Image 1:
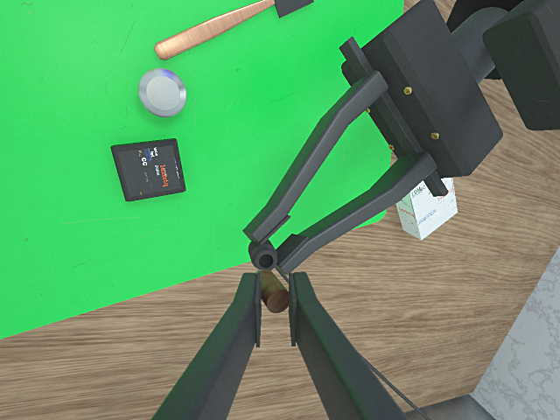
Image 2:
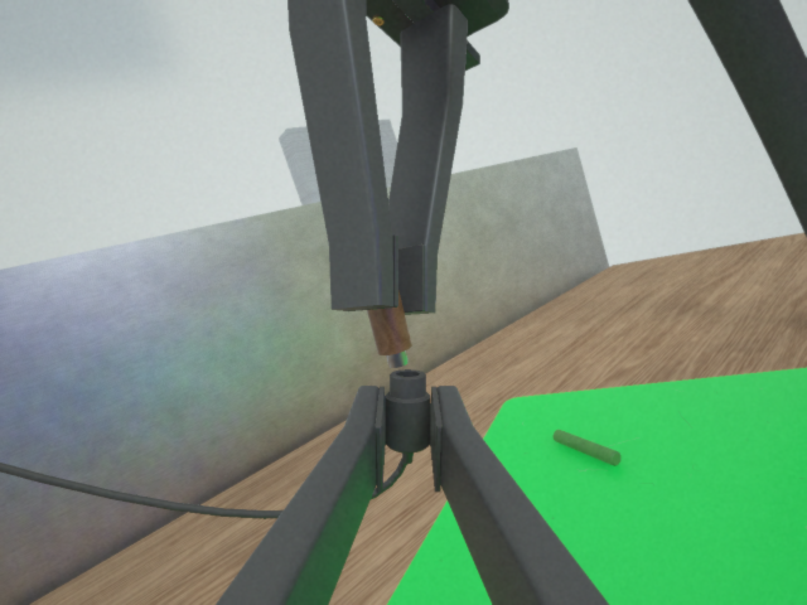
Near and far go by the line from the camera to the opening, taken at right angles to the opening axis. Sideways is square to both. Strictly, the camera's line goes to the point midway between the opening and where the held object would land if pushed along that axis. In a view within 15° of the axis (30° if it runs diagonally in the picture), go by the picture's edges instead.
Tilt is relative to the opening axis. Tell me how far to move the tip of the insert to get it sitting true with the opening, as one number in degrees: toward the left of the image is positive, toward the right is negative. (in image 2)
13°
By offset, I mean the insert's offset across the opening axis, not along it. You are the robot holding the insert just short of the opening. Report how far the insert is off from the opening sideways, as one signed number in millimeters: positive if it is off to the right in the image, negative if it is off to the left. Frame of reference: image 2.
-3.1 mm
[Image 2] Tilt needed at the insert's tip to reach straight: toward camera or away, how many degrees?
Toward, 5°
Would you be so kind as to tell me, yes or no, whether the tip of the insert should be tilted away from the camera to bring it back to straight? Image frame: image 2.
No
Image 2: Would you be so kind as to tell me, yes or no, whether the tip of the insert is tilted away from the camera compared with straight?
Yes
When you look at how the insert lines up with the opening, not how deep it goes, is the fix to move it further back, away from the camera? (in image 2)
No
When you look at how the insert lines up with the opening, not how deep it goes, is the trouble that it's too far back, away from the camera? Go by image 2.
Yes
